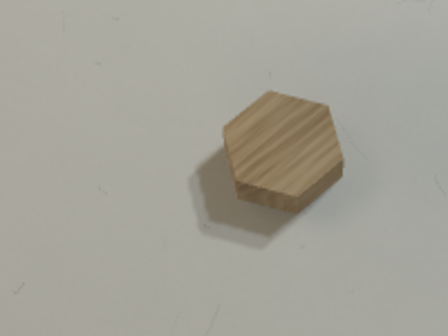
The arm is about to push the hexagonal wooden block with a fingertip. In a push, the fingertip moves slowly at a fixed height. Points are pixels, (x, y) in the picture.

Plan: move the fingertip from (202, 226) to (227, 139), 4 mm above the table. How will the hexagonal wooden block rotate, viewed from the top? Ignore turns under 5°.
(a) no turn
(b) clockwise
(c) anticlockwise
b
